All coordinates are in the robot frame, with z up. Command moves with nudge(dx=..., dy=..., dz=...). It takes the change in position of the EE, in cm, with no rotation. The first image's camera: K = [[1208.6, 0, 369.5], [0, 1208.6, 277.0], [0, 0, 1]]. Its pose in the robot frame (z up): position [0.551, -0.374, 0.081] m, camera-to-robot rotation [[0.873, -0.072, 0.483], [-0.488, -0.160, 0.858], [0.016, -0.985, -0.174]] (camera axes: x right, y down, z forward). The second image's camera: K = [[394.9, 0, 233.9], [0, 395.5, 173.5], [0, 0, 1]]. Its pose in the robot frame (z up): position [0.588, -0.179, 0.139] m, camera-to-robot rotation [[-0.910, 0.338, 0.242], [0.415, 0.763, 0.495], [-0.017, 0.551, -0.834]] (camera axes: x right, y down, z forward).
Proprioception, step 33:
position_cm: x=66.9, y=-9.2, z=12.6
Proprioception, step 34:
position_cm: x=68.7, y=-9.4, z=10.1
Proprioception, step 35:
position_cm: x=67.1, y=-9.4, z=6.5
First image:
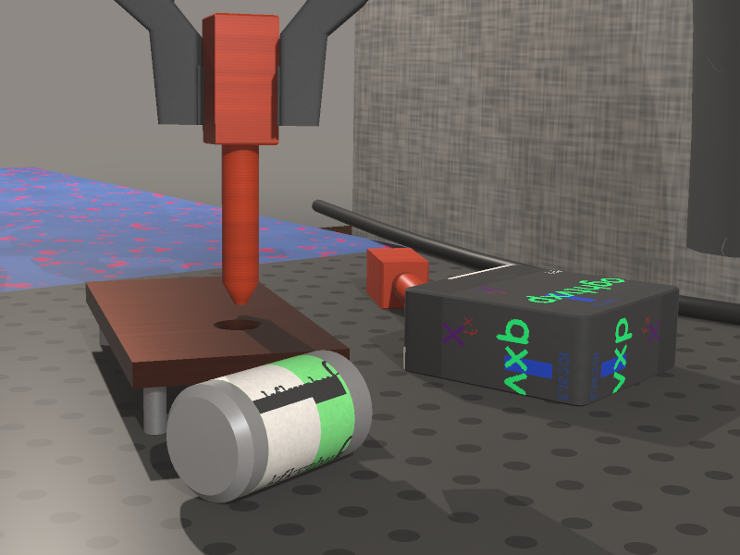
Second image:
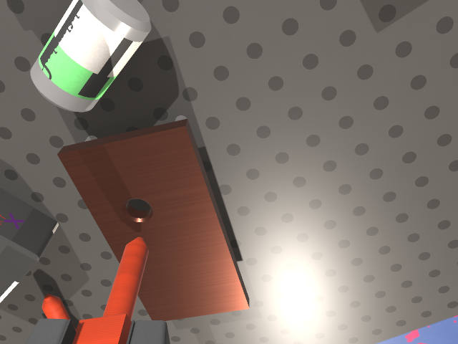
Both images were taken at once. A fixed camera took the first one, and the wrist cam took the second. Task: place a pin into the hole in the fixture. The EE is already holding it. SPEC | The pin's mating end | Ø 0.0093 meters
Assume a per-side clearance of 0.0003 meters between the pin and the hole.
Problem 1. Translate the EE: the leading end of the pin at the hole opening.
nudge(dx=-0.6, dy=-1.2, dz=-0.3)

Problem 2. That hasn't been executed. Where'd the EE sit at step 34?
x=68.7, y=-9.4, z=10.1

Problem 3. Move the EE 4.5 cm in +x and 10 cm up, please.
nudge(dx=4.5, dy=0.0, dz=10.0)
